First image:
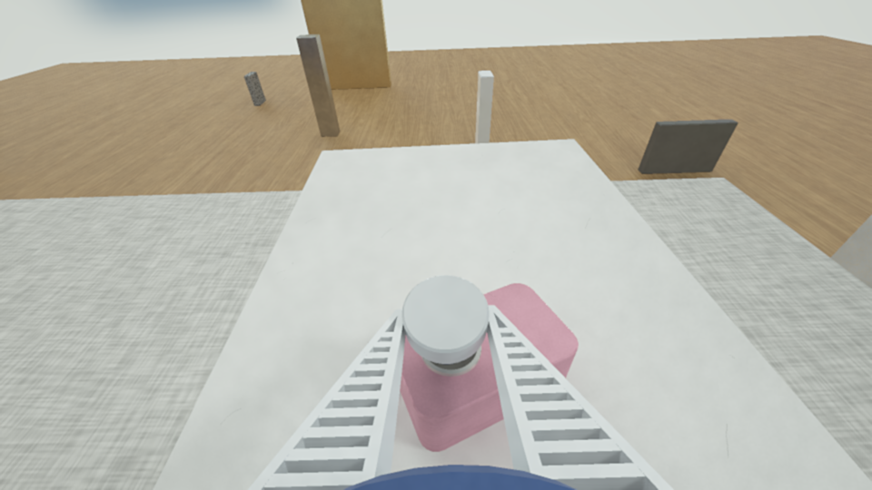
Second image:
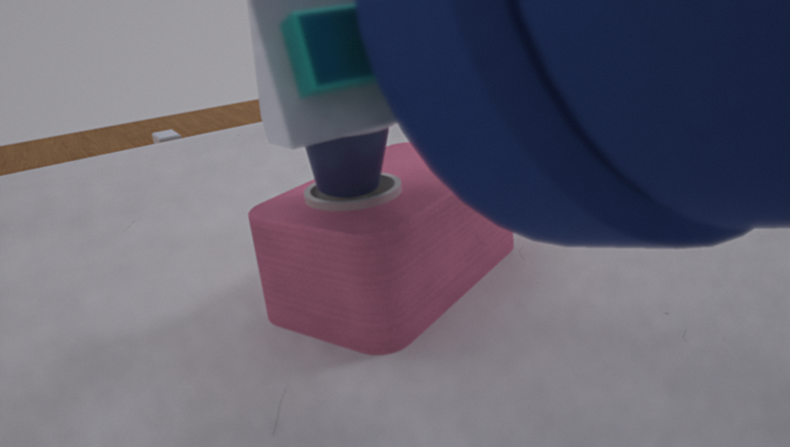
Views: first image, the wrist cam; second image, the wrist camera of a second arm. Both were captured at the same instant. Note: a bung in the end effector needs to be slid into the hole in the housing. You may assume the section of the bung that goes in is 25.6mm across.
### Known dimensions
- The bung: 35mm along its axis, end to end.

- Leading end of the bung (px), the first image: (446, 345)
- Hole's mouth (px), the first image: (450, 345)
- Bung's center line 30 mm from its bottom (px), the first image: (445, 315)
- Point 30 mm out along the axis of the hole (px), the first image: (450, 305)
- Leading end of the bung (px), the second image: (347, 182)
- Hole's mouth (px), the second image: (352, 186)
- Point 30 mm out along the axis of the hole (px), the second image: (340, 89)
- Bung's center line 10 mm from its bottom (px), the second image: (346, 152)
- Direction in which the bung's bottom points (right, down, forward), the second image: [0.01, 0.86, 0.52]
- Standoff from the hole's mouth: 0.002 m
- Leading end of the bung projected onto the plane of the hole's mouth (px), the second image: (348, 188)
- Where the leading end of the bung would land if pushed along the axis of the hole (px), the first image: (446, 347)
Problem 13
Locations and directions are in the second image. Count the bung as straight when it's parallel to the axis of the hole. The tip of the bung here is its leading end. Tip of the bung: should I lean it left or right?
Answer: Right.
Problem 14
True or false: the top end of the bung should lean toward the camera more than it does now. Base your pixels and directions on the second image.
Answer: False
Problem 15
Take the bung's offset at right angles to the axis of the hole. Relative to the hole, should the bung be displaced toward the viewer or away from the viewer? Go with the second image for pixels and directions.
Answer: Away from the viewer
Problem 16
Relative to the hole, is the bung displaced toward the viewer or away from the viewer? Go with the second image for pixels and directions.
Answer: Toward the viewer
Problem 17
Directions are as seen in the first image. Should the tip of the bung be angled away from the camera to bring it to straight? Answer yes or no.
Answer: no
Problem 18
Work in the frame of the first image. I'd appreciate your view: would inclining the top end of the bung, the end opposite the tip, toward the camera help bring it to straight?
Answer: No
